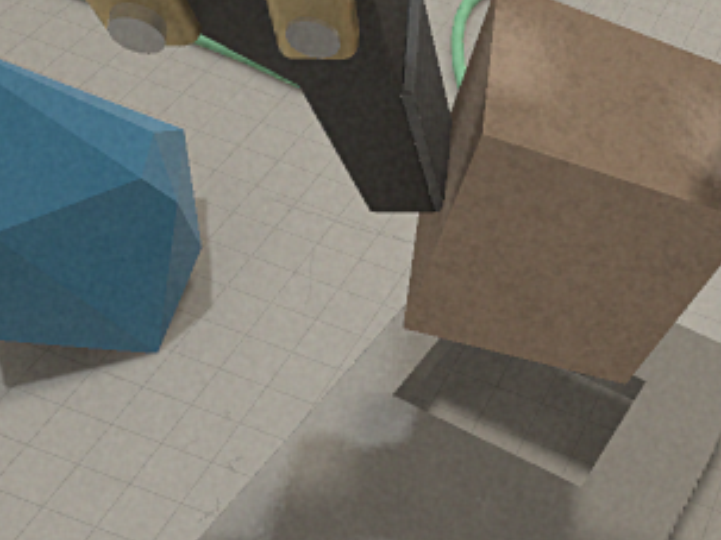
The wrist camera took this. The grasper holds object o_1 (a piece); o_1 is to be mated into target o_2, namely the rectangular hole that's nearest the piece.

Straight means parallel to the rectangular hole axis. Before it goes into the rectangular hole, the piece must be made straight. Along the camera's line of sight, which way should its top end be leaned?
Away from the camera
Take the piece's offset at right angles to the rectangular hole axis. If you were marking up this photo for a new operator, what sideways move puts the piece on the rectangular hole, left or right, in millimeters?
Right, 2.0 mm
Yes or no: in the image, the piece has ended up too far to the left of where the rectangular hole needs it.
Yes
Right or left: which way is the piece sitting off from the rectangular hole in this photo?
left
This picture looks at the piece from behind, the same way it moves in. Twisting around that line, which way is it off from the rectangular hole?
Counterclockwise.
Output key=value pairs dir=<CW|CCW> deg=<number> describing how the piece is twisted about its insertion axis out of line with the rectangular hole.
dir=CCW deg=26
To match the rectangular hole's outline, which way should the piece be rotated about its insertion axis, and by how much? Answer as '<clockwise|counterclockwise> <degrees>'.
clockwise 26
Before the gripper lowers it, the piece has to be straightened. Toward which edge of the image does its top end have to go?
Left
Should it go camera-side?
No.
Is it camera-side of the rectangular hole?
Yes.
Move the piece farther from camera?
Yes
